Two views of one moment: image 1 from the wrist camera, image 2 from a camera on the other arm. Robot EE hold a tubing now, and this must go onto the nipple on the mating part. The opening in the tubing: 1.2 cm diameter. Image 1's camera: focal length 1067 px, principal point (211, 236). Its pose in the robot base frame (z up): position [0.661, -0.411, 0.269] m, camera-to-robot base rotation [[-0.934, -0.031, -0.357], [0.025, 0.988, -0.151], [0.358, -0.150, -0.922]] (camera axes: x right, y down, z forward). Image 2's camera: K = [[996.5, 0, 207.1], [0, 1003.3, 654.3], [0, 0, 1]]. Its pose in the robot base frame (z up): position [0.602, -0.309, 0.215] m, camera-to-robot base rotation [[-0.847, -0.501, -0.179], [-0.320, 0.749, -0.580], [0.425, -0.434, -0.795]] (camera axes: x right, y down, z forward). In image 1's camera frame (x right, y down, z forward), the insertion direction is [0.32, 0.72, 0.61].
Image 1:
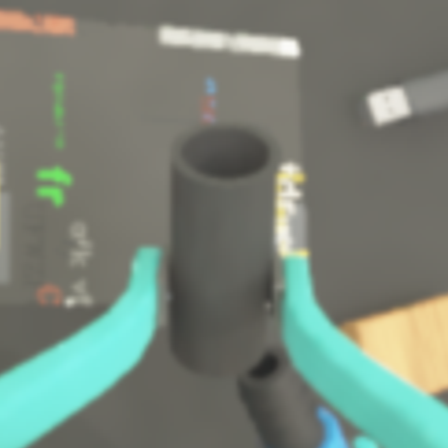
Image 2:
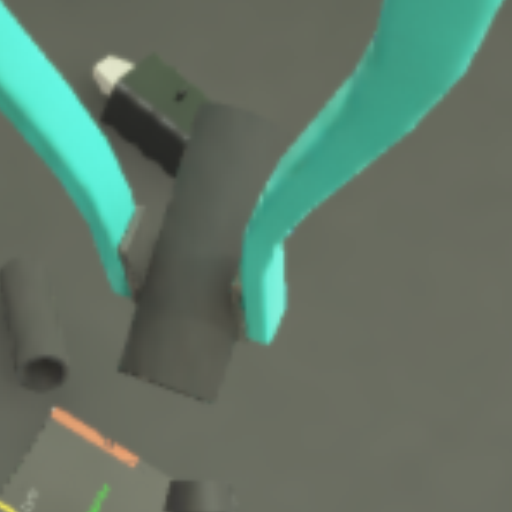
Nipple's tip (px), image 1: (262, 365)
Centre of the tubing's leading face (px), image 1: (217, 343)
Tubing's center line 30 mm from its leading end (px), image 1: (224, 189)
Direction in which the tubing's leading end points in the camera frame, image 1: [-0.03, 0.77, 0.64]
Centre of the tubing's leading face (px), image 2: (166, 388)
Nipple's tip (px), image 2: (199, 480)
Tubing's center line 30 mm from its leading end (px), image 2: (234, 174)
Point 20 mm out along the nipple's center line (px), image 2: (196, 343)
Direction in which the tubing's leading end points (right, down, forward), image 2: [-0.32, 0.92, 0.22]
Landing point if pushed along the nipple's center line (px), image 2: (168, 481)
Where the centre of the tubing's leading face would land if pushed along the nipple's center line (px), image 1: (243, 396)
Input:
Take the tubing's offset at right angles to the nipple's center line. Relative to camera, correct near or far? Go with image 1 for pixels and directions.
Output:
Far
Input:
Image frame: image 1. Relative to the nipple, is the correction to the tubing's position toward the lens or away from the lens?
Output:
Away from the lens
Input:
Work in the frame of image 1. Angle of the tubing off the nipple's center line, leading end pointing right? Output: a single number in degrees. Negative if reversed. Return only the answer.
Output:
-19.7
